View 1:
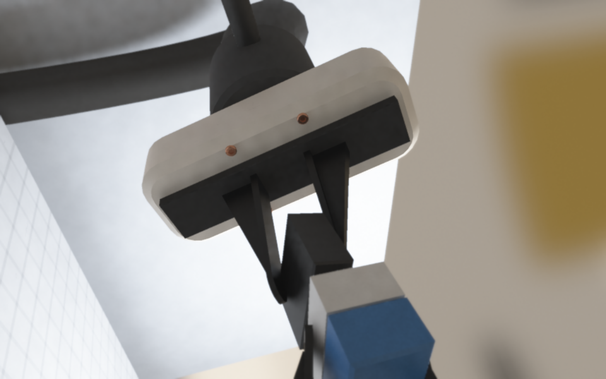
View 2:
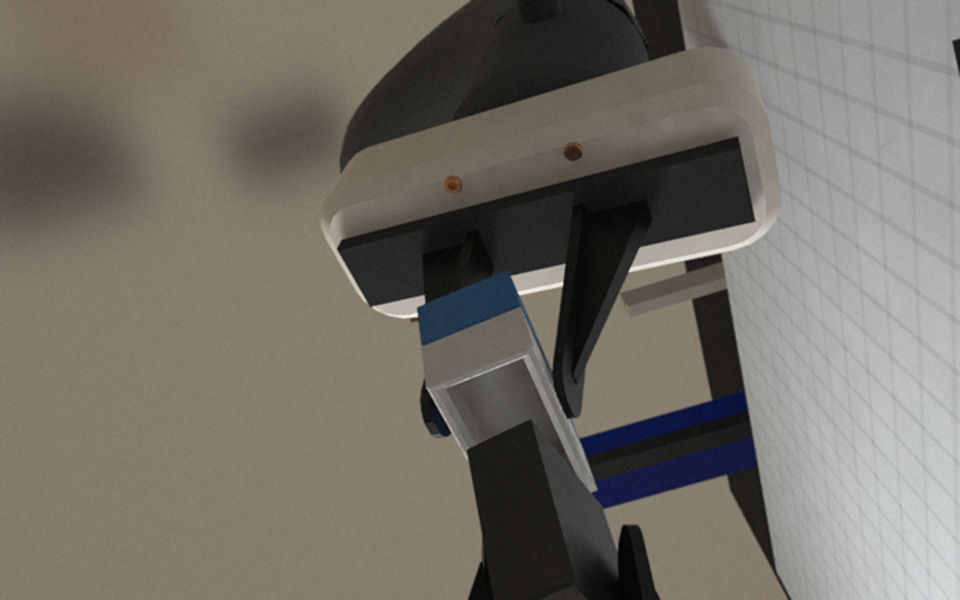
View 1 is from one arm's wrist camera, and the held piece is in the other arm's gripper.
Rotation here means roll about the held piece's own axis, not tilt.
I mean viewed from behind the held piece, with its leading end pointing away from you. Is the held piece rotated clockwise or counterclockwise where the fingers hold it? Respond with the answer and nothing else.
Counterclockwise

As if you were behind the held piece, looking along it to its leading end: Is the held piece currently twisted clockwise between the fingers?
No
